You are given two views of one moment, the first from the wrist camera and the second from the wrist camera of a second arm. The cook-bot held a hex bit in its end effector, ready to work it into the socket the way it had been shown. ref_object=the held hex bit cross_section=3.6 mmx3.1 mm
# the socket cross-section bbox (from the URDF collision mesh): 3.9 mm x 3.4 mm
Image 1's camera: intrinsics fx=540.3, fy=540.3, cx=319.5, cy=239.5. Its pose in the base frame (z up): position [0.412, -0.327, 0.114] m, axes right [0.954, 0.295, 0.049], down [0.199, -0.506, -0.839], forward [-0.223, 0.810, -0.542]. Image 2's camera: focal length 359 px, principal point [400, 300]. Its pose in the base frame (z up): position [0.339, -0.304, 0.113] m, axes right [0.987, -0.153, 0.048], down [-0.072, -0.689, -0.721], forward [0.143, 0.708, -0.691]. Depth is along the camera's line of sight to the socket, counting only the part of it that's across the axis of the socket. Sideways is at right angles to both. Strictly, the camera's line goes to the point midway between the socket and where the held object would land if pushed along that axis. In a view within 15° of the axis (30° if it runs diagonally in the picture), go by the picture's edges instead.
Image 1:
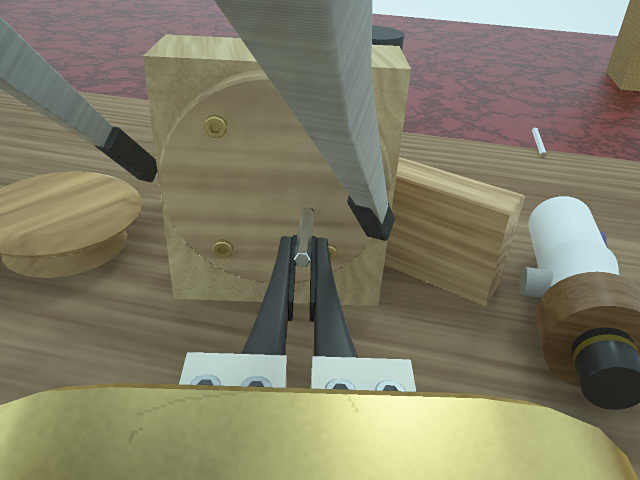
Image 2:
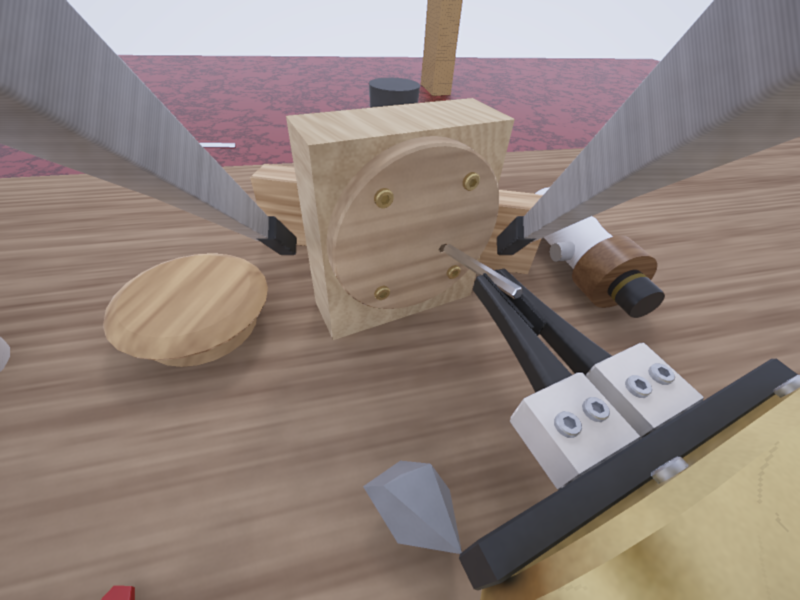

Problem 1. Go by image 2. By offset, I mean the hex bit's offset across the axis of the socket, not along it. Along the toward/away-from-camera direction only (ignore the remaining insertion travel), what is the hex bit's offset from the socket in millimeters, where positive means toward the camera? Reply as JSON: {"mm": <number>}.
{"mm": 1.4}

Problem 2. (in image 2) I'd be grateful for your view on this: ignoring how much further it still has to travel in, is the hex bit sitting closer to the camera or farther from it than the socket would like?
closer

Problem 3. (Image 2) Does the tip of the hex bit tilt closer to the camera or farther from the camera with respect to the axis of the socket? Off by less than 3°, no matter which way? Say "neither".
Farther

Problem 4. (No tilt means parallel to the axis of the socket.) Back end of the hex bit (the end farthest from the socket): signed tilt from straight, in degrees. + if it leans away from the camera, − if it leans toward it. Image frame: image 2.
-12°

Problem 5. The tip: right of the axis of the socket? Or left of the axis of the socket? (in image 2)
Right

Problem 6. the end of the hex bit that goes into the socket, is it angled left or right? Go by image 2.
left

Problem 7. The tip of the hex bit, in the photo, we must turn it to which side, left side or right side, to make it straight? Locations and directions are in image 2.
right
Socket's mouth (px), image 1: [308, 213]
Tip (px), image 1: [307, 212]
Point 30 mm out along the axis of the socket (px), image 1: [306, 277]
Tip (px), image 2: [447, 248]
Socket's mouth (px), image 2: [443, 248]
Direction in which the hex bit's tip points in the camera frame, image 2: [-0.42, -0.44, 0.79]
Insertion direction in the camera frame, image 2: [-0.44, -0.64, 0.63]
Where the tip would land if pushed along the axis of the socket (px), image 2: [443, 244]
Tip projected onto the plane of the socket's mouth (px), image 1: [307, 208]
